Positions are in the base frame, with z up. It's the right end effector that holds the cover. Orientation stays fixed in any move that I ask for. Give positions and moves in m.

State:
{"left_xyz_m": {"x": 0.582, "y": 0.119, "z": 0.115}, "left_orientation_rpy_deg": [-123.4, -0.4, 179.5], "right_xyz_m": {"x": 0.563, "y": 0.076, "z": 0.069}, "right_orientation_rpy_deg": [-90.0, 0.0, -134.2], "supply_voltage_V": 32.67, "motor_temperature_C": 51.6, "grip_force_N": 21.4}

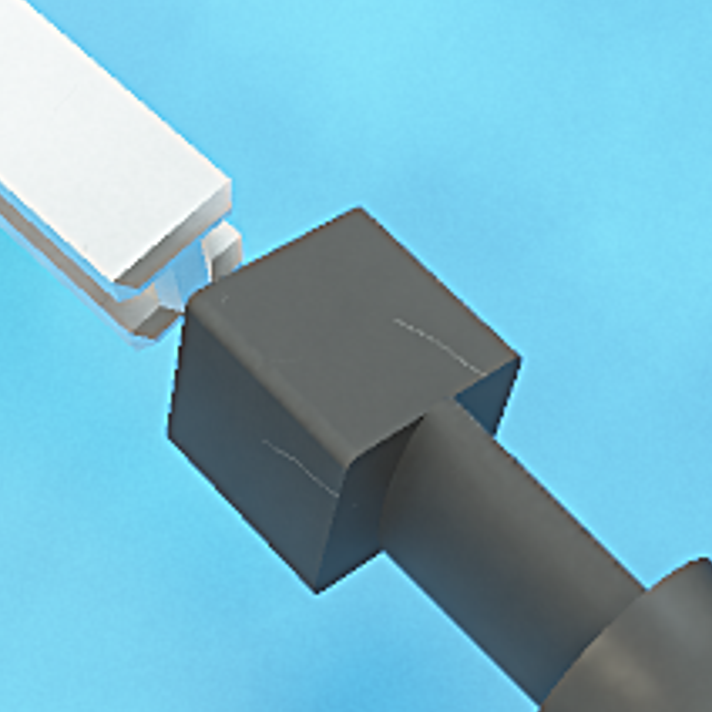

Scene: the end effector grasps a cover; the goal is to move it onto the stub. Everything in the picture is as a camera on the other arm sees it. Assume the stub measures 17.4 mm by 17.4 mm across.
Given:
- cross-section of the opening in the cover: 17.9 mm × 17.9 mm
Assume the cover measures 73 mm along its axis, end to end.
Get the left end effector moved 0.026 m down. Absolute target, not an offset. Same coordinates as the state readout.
{"x": 0.582, "y": 0.119, "z": 0.089}
